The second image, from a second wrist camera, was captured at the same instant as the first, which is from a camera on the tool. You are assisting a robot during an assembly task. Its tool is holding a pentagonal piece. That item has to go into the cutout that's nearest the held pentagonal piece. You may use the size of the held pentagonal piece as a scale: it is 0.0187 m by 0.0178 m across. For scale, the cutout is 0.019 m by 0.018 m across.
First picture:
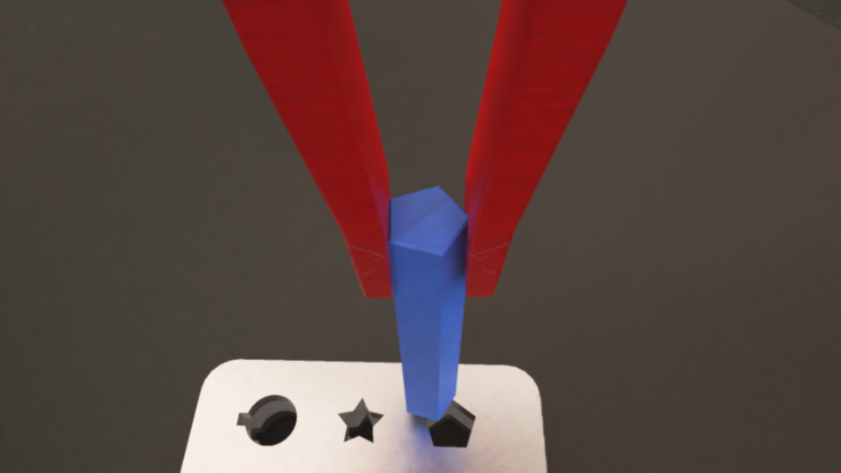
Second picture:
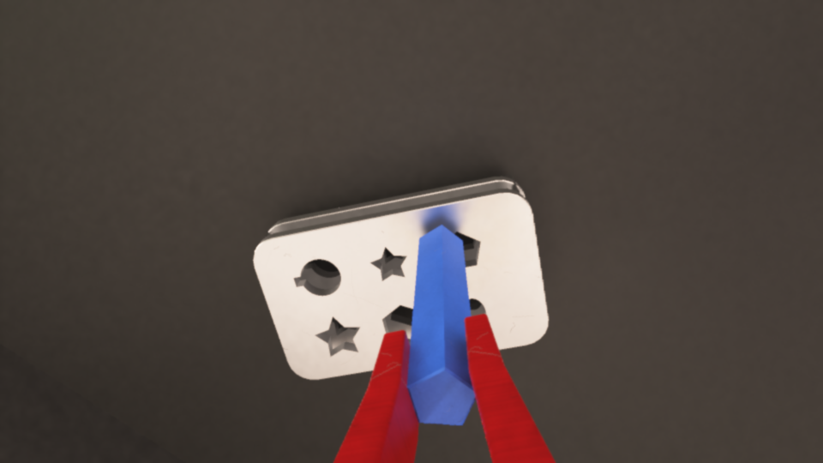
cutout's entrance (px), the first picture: [450, 424]
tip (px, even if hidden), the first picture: [428, 396]
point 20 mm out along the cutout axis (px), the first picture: [451, 406]
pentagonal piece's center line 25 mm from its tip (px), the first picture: [428, 369]
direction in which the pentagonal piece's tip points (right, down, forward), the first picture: [0.02, 0.58, 0.81]
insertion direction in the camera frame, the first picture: [0.02, 0.57, 0.82]
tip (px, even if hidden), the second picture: [440, 245]
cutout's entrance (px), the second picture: [461, 251]
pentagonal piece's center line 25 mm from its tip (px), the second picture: [440, 269]
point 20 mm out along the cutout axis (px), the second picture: [463, 271]
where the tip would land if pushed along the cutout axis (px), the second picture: [440, 239]
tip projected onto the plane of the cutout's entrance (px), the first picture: [428, 402]

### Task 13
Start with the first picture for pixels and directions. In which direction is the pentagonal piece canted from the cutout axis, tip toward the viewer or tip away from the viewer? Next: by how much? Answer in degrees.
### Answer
1° toward

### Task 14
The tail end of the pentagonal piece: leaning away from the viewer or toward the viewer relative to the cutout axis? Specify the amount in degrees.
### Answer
1° away

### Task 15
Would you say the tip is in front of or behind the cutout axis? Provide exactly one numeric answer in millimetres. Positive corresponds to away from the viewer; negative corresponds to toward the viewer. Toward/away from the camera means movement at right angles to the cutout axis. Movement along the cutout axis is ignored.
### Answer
8

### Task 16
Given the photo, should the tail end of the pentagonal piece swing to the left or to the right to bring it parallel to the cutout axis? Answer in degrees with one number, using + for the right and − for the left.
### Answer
0

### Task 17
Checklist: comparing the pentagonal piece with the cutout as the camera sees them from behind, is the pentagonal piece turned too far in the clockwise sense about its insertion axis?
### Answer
Yes

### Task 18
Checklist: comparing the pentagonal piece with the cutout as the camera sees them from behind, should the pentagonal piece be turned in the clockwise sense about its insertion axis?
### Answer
No

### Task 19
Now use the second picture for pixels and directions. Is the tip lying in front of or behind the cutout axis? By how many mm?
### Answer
7 mm in front

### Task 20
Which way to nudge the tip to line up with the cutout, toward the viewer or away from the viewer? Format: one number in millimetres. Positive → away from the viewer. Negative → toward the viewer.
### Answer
7
